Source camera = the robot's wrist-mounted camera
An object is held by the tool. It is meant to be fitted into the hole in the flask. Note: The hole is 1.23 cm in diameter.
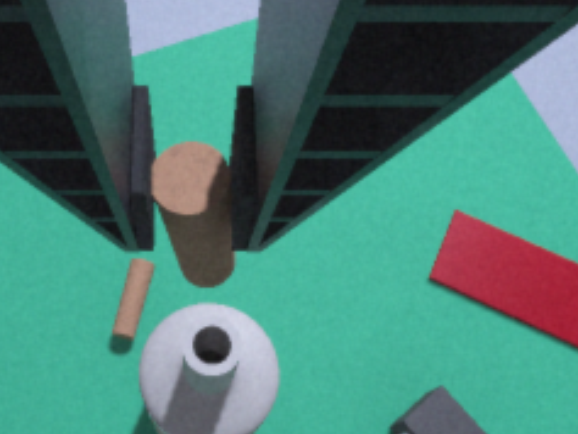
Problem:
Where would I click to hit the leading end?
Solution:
(207, 261)

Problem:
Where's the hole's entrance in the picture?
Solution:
(212, 345)

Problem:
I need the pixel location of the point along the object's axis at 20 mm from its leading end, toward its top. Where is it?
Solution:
(199, 222)

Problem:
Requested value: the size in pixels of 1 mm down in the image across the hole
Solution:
3.2

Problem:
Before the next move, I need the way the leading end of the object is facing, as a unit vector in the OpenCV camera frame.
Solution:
[0.09, 0.45, 0.89]

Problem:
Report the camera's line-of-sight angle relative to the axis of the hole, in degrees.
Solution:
12

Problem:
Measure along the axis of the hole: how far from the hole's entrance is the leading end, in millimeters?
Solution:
Unclear from nearly end-on: roughly 77 to 101 mm. A side view would help.

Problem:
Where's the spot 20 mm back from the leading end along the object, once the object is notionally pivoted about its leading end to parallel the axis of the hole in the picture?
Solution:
(209, 226)

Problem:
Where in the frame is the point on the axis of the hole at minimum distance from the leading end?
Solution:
(222, 258)

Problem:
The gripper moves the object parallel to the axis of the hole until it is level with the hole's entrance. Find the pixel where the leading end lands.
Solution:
(202, 347)

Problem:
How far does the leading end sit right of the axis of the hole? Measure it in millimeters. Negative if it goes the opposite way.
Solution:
-3.1

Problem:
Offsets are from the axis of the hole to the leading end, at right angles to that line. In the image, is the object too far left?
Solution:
Yes

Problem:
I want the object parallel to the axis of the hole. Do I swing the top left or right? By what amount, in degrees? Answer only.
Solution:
5° right

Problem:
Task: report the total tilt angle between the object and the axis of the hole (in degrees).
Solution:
6

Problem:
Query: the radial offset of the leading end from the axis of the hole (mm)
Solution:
3.1
